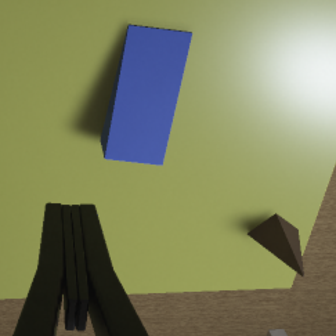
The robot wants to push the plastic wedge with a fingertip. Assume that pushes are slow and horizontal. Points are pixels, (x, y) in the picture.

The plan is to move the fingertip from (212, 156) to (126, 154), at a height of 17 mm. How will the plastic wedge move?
It slides, and turns clockwise by about 30° (seen from above).
